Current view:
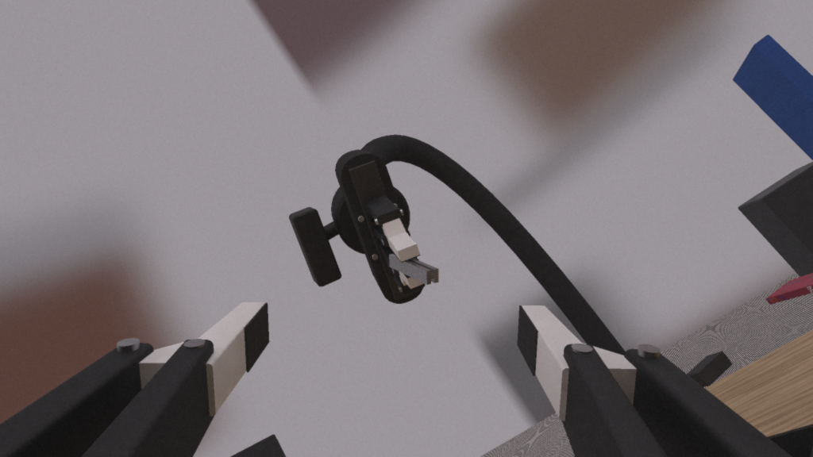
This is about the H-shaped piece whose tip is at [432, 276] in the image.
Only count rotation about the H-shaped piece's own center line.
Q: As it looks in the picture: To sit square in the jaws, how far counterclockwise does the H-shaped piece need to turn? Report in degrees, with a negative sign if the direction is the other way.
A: 16
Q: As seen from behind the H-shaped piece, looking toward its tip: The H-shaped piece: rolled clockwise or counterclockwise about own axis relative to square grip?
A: counterclockwise
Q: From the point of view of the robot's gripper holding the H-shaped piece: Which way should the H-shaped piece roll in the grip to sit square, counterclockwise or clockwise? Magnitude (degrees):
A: clockwise, 16 degrees
